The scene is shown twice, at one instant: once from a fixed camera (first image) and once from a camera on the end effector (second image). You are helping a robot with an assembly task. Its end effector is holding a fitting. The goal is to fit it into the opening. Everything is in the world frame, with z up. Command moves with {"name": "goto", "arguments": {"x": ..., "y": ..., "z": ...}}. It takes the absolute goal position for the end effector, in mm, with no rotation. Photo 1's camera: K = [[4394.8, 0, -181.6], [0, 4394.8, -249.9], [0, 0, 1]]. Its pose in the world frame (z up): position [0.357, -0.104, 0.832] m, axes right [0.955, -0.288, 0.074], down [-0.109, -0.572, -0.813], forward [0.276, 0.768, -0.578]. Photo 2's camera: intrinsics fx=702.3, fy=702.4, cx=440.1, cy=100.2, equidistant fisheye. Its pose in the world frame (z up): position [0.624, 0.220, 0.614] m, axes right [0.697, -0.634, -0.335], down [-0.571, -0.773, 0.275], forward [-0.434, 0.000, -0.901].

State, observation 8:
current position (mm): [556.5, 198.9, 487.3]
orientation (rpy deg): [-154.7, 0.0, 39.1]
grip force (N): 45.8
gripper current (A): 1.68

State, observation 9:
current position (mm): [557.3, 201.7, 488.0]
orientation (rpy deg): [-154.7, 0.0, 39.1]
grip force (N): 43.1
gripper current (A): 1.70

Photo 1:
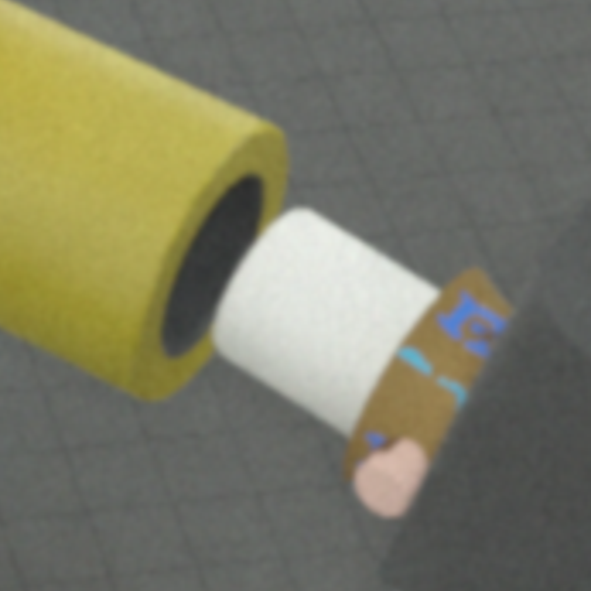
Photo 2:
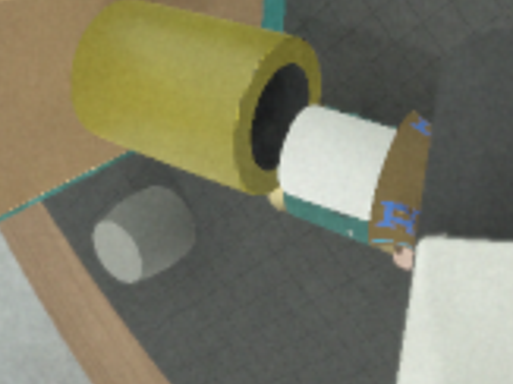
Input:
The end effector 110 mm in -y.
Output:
{"name": "goto", "arguments": {"x": 557.3, "y": 91.7, "z": 488.0}}
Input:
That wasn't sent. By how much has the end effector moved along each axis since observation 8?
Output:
[0.8, 2.8, 0.7]
